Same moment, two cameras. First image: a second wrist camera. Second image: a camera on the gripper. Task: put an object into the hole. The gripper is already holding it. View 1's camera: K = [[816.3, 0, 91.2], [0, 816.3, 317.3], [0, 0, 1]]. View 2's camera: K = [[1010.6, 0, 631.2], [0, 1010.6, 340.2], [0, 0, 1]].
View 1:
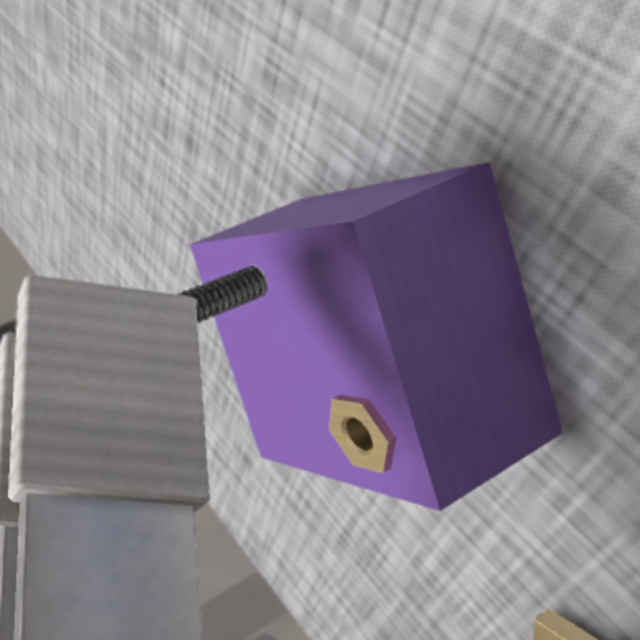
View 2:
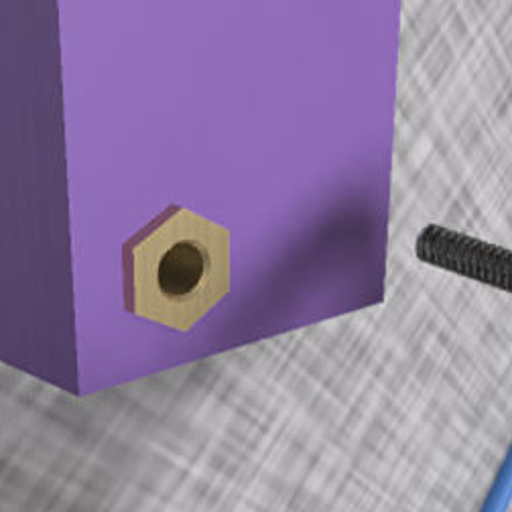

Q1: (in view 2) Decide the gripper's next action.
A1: Swing the object's back end 2° up in the image and 4° closer to the camera, pivoting on its tip. Move the object 13 mm down in the image and 31 mm closer to the camera. Then push it straight in.
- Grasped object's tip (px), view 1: (257, 280)
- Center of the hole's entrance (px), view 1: (356, 435)
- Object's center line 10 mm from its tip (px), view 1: (211, 299)
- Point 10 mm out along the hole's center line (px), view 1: (314, 459)
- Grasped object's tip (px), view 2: (426, 241)
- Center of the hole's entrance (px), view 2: (184, 270)
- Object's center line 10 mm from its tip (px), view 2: (484, 262)
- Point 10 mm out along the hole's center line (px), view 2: (244, 292)
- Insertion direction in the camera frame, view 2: [-0.87, -0.28, 0.40]
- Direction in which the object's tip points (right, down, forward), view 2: [-0.89, -0.32, 0.34]
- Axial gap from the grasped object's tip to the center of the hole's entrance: 10 mm
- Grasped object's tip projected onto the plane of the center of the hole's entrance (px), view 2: (374, 226)
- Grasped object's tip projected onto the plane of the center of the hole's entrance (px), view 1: (300, 261)
